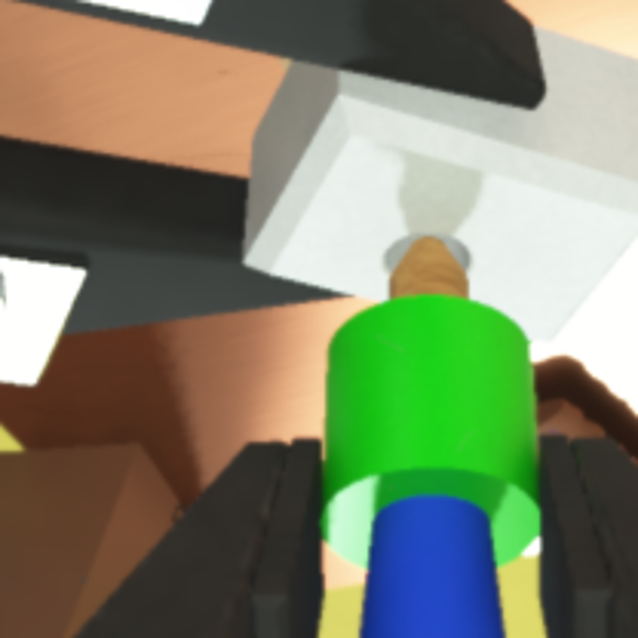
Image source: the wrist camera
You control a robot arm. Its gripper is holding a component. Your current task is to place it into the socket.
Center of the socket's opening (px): x=428, y=262
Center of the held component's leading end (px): x=428, y=246
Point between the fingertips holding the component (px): x=430, y=516
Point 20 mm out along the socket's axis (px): x=430, y=476
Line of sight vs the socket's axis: 51.2°
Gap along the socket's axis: 0.1 mm
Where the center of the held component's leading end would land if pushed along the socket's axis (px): x=428, y=245
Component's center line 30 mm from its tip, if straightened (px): x=431, y=587
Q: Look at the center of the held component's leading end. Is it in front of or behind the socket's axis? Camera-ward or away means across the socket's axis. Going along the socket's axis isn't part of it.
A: In front
